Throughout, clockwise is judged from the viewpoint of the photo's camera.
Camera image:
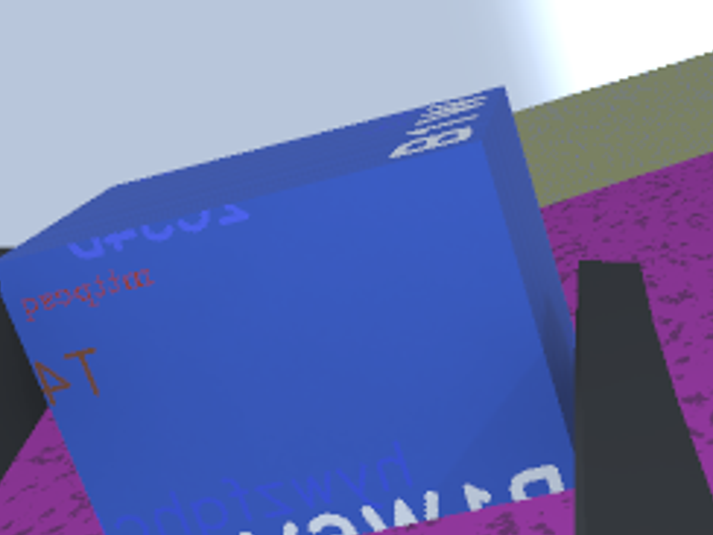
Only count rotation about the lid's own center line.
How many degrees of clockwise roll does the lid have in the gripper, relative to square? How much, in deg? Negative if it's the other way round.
-16
